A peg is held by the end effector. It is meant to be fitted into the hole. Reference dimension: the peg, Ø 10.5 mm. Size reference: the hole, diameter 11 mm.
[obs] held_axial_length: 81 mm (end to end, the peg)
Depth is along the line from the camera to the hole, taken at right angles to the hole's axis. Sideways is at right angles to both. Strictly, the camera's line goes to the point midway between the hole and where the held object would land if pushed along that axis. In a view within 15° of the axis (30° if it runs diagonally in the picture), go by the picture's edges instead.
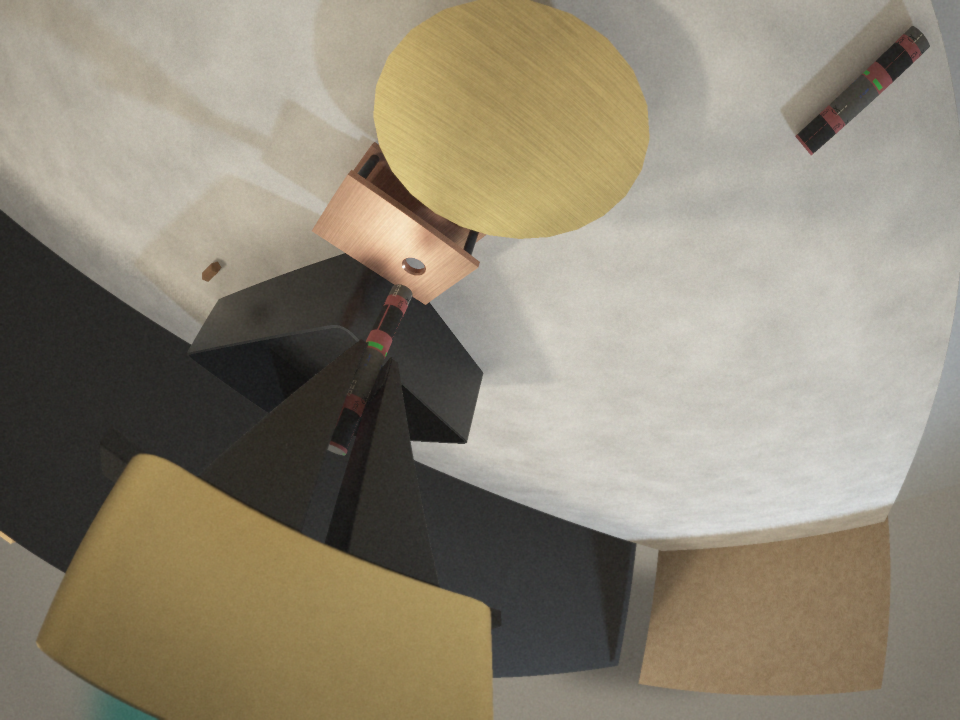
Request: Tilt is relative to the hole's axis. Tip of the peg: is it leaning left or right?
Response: Right.

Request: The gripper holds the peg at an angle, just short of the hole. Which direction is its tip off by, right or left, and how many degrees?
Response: Right, 2 degrees

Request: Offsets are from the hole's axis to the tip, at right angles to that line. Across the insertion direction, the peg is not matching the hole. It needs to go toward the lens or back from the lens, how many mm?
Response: Back from the lens, 1.7 mm.

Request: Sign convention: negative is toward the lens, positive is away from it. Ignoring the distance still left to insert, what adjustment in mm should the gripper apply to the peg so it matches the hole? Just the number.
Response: 1.7
